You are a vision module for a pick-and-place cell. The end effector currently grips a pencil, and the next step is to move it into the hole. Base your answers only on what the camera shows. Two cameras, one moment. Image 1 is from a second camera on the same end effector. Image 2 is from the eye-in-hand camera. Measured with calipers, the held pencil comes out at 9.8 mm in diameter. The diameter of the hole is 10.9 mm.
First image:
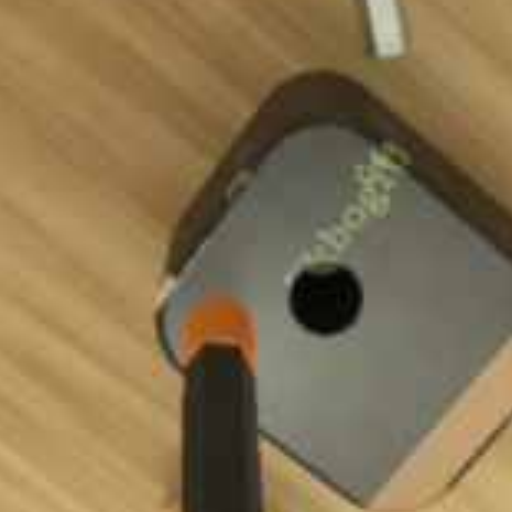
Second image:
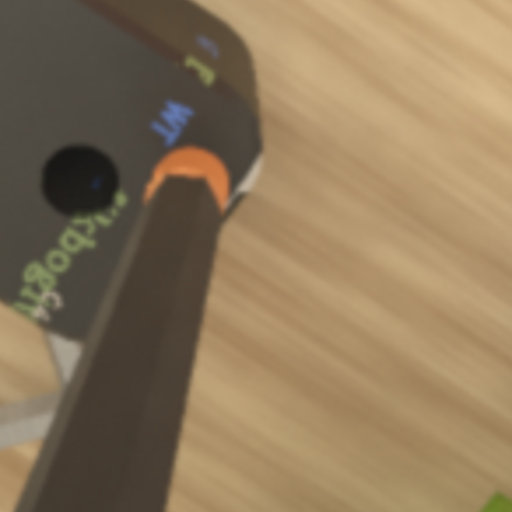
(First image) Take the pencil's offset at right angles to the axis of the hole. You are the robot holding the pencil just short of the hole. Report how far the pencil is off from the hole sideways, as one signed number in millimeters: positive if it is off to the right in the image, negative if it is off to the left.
-15.3 mm
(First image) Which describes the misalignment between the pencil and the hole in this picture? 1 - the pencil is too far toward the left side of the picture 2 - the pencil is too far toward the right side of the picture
1
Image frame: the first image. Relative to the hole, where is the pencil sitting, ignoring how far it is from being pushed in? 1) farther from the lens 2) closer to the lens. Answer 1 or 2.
1
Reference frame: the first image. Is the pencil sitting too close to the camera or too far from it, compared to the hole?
Too far
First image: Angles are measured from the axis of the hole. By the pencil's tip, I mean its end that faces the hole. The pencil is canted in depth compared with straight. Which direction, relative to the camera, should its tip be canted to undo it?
Away from the camera
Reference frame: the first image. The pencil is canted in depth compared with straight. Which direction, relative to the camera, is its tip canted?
Toward the camera
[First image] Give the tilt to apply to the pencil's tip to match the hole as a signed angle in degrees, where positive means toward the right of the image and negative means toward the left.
+3°
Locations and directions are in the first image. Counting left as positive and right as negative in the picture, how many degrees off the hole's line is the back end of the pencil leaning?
-3°
